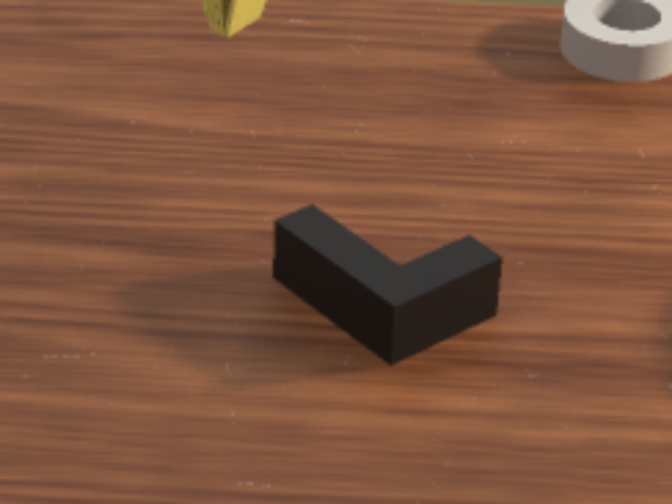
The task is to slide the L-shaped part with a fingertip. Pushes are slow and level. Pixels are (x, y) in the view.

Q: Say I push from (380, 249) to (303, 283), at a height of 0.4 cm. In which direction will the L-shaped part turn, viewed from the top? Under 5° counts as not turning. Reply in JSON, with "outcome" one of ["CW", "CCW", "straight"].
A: {"outcome": "CCW"}
